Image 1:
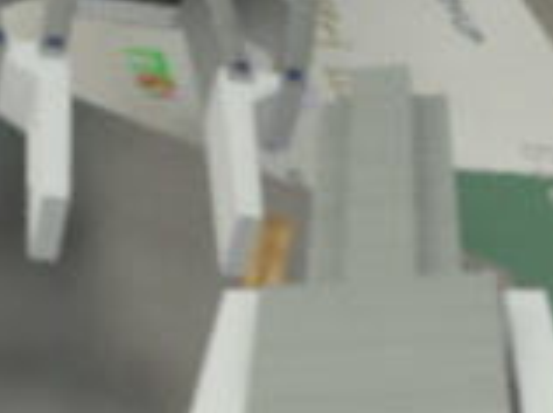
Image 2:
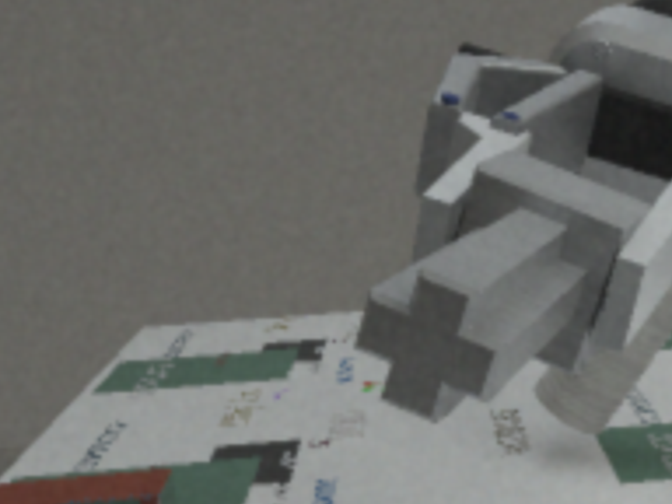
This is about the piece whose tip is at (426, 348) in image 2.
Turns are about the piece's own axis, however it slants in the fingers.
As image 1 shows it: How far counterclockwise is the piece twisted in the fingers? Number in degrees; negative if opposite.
+4.6

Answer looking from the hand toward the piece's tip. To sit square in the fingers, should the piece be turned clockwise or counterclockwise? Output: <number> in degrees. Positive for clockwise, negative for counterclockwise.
+4.6
